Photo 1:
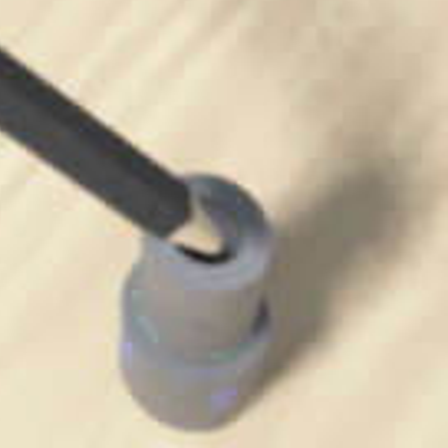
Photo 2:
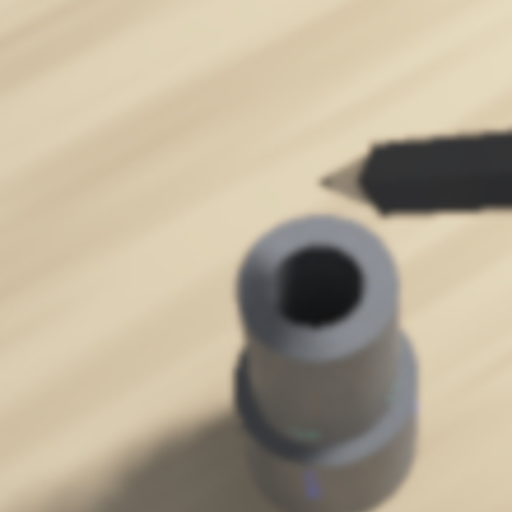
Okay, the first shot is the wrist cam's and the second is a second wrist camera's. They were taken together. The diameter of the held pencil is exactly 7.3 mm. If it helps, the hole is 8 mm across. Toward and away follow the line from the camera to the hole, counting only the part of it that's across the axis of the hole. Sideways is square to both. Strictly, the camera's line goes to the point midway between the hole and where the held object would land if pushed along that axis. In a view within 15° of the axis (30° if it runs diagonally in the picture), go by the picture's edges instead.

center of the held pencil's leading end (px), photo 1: (228, 253)
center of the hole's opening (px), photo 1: (206, 230)
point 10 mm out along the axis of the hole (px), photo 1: (210, 202)
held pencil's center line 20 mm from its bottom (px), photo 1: (122, 177)
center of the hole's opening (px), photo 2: (318, 286)
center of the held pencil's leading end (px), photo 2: (322, 182)
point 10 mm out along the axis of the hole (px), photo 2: (314, 253)
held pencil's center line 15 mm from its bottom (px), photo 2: (412, 176)
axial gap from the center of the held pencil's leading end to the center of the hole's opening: 0.011 m
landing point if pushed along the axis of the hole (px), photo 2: (326, 222)
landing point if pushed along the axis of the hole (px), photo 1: (222, 284)
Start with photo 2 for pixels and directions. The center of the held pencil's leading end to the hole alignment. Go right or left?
left
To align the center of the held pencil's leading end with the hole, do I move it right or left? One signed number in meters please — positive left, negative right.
+0.001
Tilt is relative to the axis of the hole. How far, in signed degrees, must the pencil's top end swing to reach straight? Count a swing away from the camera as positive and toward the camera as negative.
+20°
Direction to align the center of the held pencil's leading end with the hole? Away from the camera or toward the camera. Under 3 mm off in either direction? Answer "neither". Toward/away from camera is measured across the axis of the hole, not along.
toward
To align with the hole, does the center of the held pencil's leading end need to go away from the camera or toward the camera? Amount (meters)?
0.006 m toward
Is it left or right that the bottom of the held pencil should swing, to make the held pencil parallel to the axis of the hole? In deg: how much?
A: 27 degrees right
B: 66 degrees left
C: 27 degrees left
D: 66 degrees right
A
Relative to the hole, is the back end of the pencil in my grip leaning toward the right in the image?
Yes
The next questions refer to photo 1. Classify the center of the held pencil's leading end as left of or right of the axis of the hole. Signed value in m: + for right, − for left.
+0.003
